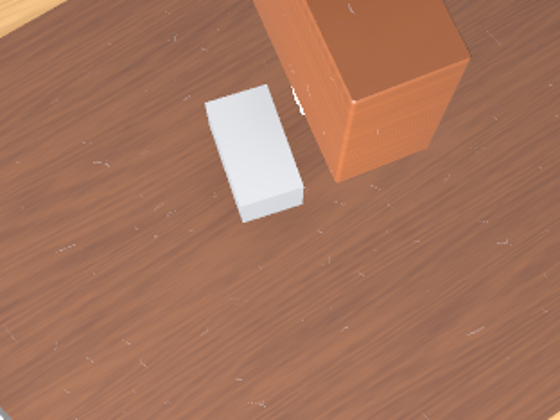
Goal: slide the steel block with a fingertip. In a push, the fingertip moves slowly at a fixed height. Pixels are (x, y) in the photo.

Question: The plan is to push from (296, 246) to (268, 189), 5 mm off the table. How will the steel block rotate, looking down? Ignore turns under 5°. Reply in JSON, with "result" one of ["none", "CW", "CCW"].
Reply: {"result": "none"}
